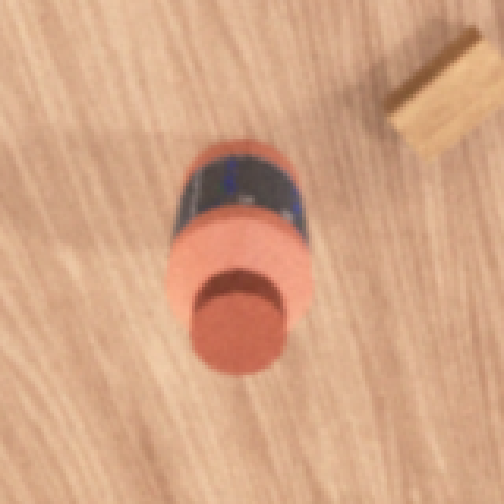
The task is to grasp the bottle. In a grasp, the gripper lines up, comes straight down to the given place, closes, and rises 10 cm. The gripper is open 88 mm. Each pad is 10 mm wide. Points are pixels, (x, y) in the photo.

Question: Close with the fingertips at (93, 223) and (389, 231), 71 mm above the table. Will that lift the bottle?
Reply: No
